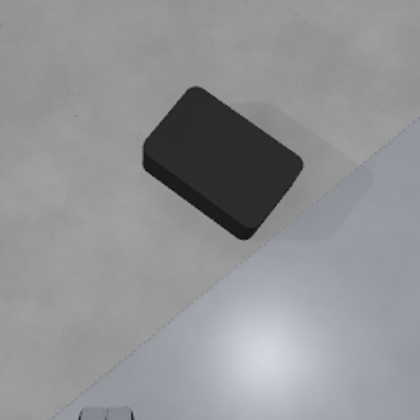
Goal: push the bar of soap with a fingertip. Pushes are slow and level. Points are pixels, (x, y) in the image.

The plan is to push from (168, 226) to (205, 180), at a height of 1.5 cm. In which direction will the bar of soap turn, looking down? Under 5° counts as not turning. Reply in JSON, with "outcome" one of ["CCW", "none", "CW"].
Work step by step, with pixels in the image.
In the image, it goes mostly up.
The center of mass is at (220, 163).
The push's line passes through the center of mass.
Pushing up, through the center of mass, slides it with almost no turn.
Answer: {"outcome": "none"}
